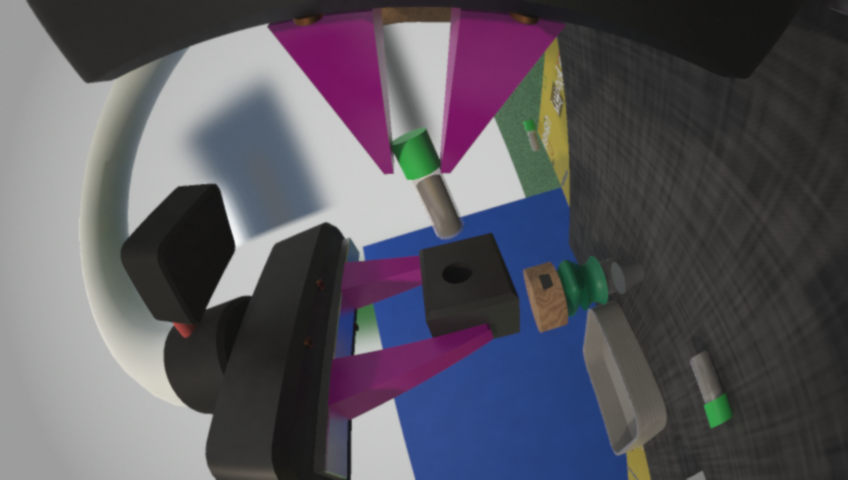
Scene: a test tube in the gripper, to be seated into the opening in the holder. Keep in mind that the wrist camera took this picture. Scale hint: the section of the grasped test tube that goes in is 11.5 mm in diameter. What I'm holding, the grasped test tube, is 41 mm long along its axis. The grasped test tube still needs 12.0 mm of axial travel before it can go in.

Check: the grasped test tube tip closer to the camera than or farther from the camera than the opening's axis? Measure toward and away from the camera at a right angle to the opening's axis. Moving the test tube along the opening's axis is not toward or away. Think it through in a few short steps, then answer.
Leading end at (451, 231), opening at (457, 272)
Gap along the axis ≈ 12.0 mm
Pushed straight in, it lands at (456, 253)
Its miss has a component of 18.3 px farther from the camera
Scale that way ≈ 1.66 px/mm
Offset = 18.3 / 1.66 = 11.0 mm
=> farther

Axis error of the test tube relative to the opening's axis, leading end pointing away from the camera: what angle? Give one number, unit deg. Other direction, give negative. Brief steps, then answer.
If it were straight, the test tube would be seen about 54° from end-on
It's seen about 61° from end-on
Its rear end leans 61 - 54 = 7° farther from the camera, so its leading end points closer to the camera
=> -7

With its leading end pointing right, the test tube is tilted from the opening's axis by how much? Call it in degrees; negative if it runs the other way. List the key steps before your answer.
Leading end at (451, 231)
30 mm back along its center line: (420, 163)
If it were straight, that would be at (434, 162)
The difference has a component of 14.1 px left
At about 2.88 px/mm, that's 14.1 / 2.88 = 4.9 mm
Its rear end leans asin(4.9 / 30) = 9° that way, so its leading end points right
=> 9

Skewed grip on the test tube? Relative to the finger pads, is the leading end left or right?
right
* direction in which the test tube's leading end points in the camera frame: [0.40, 0.78, 0.48]
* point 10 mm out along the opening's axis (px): (452, 253)
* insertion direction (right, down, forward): [0.24, 0.77, 0.59]
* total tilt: 11°
